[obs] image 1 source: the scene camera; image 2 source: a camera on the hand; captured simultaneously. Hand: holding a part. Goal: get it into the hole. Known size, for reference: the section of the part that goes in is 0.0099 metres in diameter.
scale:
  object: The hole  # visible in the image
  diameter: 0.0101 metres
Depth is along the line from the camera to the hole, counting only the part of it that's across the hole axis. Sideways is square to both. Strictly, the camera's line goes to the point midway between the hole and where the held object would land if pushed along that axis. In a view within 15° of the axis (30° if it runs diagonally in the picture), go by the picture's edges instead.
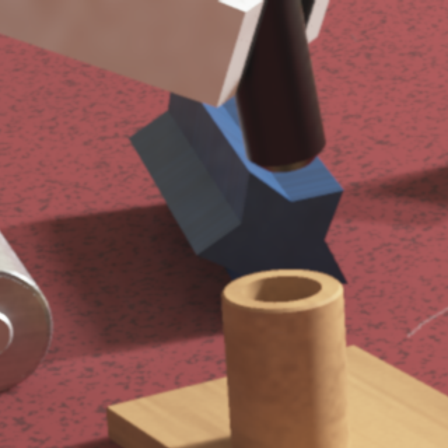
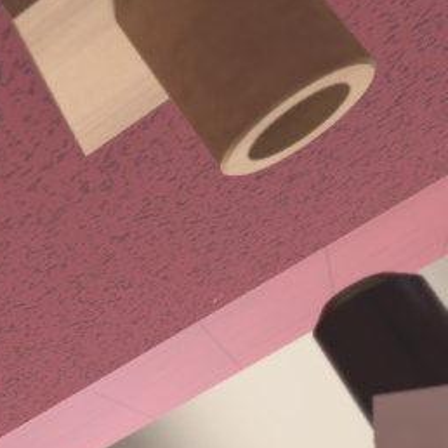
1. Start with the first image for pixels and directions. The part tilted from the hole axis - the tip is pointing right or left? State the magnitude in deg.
Right, 7°
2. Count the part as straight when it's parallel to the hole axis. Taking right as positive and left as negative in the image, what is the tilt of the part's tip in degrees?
7°
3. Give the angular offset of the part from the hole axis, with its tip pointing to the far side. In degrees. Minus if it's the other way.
7
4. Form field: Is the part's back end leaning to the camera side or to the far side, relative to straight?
The back end leans 7° to the camera side.
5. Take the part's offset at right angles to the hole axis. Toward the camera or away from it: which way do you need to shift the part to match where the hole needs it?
Away
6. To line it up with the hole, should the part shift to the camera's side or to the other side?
the other side
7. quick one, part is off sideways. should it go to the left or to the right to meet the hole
to the left
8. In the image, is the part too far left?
No
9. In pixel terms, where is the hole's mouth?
(281,289)
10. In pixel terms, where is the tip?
(288,161)
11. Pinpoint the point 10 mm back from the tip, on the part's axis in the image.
(274,86)
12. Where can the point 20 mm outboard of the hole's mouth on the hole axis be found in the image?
(273,134)
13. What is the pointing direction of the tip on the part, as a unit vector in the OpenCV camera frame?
[0.18, 0.86, 0.48]
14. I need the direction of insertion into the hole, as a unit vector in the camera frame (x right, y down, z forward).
[0.06, 0.93, 0.37]
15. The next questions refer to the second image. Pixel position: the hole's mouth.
(297,123)
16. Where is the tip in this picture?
(357,294)
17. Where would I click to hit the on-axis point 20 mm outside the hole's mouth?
(421,286)
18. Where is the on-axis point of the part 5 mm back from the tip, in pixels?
(386,336)
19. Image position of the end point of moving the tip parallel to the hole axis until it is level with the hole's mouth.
(252,150)
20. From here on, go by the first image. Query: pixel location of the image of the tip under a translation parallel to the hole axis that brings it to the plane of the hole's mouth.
(296,299)
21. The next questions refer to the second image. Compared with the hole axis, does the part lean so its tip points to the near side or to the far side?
Far side
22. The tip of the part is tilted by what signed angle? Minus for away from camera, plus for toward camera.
-10°
